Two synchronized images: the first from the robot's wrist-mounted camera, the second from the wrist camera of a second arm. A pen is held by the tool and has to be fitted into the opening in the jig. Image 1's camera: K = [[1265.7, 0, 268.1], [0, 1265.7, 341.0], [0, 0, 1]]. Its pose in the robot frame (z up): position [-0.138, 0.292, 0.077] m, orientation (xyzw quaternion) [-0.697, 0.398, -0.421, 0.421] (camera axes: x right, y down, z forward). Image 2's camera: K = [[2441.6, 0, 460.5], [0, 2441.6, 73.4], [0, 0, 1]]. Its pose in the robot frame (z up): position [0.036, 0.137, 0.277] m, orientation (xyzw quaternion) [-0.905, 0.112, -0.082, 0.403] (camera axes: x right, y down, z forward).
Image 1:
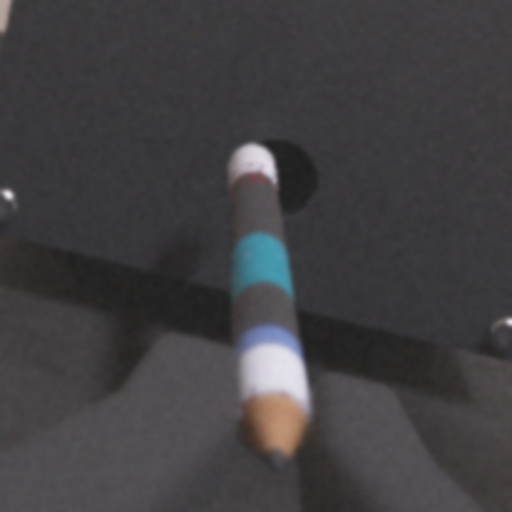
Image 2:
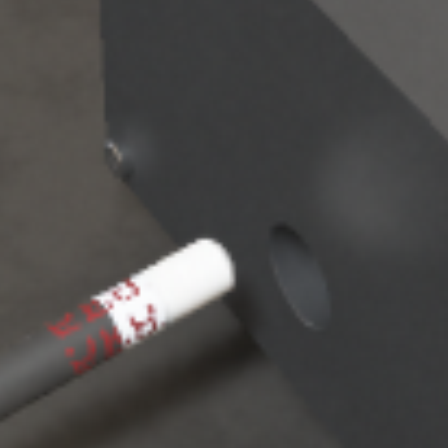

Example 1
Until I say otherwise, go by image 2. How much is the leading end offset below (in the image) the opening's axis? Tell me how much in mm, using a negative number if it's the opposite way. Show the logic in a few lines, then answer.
Leading end at [222, 261], opening at [298, 276]
Gap along the axis ≈ 8.7 mm
Pushed straight in, it lands at [277, 236]
Its miss has a component of 45.1 px up in the image
Scale that way ≈ 7.34 px/mm
Offset = 45.1 / 7.34 = 6.1 mm
Answer: -6.1
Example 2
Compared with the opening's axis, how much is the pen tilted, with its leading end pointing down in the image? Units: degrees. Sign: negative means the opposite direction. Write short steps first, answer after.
Leading end at [222, 261]
30 mm back along its center line: [30, 369]
If it were straight, that would be at [22, 349]
The difference has a component of 21.5 px down in the image
At about 7.74 px/mm, that's 21.5 / 7.74 = 2.8 mm
Its tail end leans asin(2.8 / 30) = 5° that way, so its leading end points up in the image
Answer: -5
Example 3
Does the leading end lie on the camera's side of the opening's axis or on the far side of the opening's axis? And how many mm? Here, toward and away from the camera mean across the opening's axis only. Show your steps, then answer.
Leading end at [222, 261], opening at [298, 276]
Gap along the axis ≈ 8.7 mm
Pushed straight in, it lands at [277, 236]
Its miss has a component of 3.5 px away from the camera
Scale that way ≈ 2.76 px/mm
Offset = 3.5 / 2.76 = 1.3 mm
Answer: Far side, 1.3 mm
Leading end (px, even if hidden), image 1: [251, 165]
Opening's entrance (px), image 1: [277, 180]
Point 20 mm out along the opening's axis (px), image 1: [277, 200]
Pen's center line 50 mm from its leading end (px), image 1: [258, 251]
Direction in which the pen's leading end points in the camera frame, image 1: [-0.03, -0.38, 0.93]
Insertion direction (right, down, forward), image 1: [0.01, -0.30, 0.95]
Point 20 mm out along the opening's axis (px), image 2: [170, 334]
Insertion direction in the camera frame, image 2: [0.82, -0.35, 0.46]
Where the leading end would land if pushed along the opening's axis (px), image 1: [252, 158]
